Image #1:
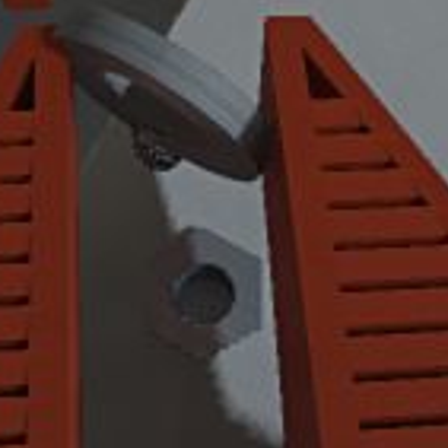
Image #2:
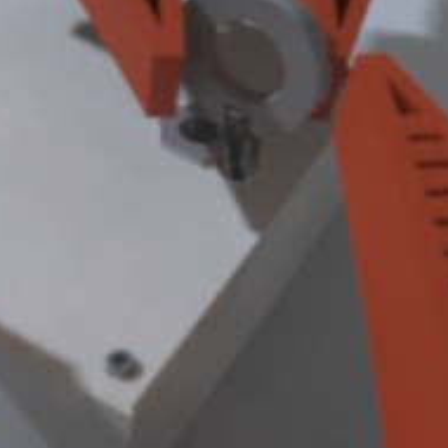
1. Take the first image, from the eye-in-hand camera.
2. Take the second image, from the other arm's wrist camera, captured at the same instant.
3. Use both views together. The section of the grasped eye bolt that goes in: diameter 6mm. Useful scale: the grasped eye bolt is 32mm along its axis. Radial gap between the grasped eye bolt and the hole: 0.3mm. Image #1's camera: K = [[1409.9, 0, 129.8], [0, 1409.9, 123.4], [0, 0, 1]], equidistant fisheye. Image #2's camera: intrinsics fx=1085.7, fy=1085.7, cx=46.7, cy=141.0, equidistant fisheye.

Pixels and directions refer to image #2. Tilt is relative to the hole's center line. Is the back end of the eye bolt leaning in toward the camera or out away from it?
away
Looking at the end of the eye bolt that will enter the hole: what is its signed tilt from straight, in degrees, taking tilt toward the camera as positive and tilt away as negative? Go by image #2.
3°
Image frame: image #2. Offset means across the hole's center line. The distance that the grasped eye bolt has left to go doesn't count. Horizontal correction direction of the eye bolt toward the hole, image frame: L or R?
L
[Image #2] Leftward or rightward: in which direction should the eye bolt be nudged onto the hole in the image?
Leftward
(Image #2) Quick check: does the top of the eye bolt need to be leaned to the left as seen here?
No.
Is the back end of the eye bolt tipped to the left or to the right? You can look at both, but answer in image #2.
left
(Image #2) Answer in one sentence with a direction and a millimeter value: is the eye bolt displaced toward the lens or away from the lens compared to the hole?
It is displaced 14.2 mm toward the lens.
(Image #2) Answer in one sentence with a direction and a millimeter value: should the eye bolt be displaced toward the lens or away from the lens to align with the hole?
It should be displaced 14.2 mm away from the lens.
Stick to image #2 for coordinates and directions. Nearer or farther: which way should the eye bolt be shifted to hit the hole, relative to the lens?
Farther
